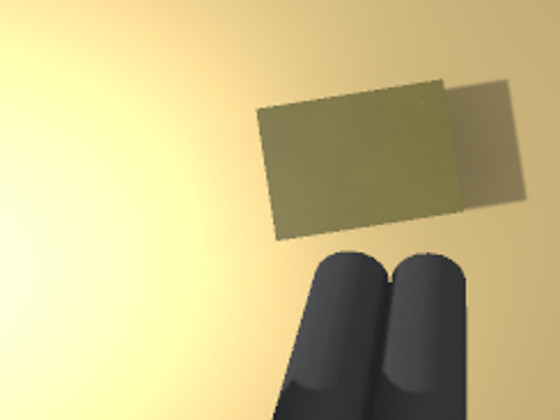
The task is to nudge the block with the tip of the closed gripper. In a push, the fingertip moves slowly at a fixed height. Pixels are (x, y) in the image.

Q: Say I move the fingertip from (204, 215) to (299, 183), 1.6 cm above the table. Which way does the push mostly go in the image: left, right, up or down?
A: right

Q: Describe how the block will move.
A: It slides along with almost no turn.
